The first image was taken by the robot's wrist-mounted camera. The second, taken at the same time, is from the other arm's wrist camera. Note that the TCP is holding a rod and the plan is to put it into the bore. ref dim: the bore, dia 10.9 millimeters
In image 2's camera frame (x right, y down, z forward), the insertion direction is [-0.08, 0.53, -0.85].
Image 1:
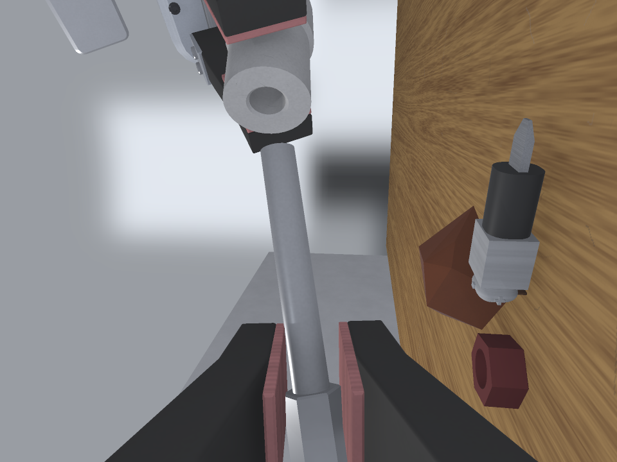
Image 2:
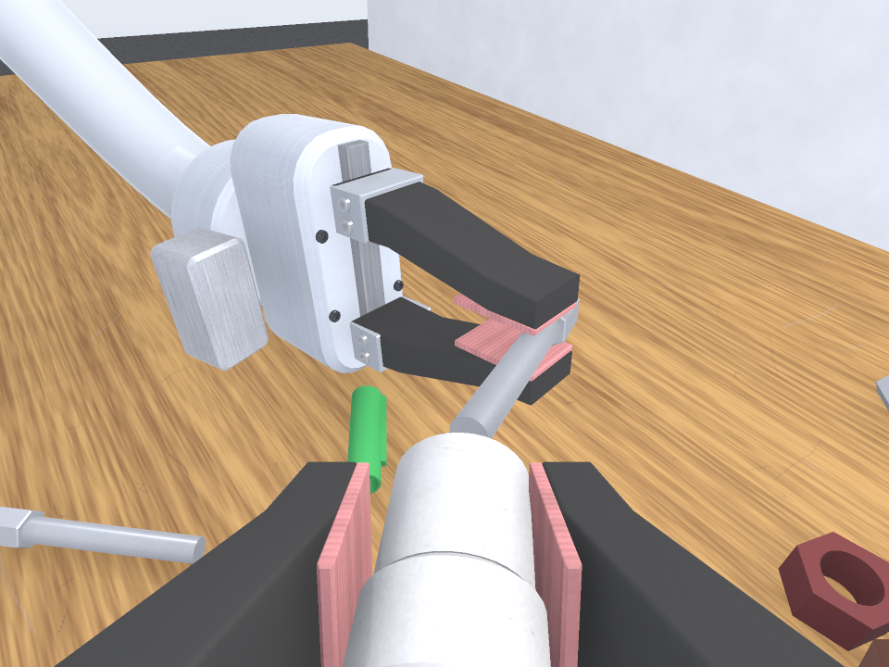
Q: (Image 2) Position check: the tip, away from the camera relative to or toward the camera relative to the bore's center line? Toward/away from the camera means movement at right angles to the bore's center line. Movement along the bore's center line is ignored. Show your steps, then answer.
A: Image 2: tip at [468, 435], bore at [462, 483]
Image 1: tip at [277, 149], bore at [267, 103]
Let g be the gap along the axis, d the offset away from image 2's camera, and s the offset to the right in image 2
s ≈ 0.6 mm
In image 2 it looks 10.5 mm out along the axis: 0.73 g - 0.68 d = 10.5
In image 1 it looks 3.3 mm across the axis (right is positive): 0.98 d + 0.21 s = 3.3
Solving: g = 17.4 mm, d = 3.2 mm
Final answer: away

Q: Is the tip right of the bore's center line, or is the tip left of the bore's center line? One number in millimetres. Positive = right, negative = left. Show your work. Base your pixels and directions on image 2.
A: Tip at [468, 435], bore at [462, 483]
Gap along the axis ≈ 17.4 mm
Pushed straight in, it lands at [464, 495]
Its miss has a component of 3.2 px right
Scale that way ≈ 5.11 px/mm
Offset = 3.2 / 5.11 = 0.6 mm
Final answer: 0.6

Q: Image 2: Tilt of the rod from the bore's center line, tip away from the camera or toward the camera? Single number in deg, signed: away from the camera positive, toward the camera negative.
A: -6

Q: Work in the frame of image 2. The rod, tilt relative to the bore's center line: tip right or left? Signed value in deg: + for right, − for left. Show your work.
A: Tip at [468, 435]
50 mm back along its center line: [532, 345]
If it were straight, that would be at [477, 321]
The difference has a component of 56.8 px right
At about 3.36 px/mm, that's 56.8 / 3.36 = 16.9 mm
Its back end leans asin(16.9 / 50) = 20° that way, so its tip points left
Final answer: -20

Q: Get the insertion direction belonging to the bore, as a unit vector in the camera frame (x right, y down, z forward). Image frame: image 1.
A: [-0.02, -0.88, 0.47]

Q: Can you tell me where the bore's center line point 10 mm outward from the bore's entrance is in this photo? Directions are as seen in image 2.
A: [464, 447]

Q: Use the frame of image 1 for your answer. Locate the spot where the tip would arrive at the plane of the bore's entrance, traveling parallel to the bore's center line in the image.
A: [278, 104]
